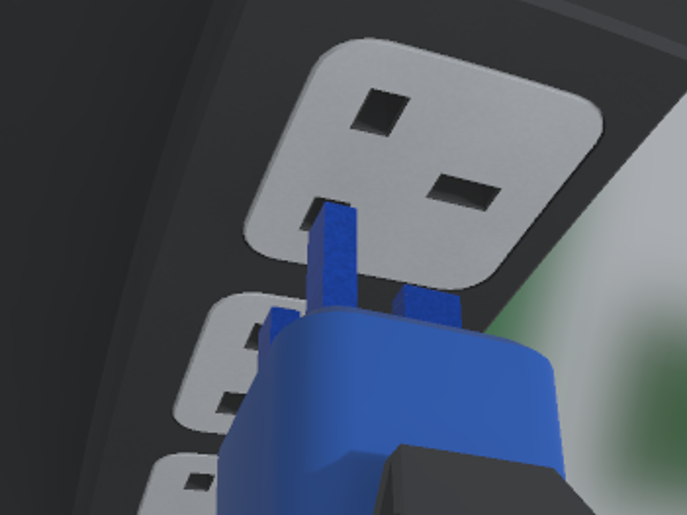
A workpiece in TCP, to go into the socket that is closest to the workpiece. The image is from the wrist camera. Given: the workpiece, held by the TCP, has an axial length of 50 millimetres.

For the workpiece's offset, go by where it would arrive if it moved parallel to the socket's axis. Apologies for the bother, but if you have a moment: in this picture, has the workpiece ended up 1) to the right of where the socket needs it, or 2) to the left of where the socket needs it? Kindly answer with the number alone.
2

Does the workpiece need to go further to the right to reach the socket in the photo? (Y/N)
Y

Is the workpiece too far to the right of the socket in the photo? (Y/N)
N
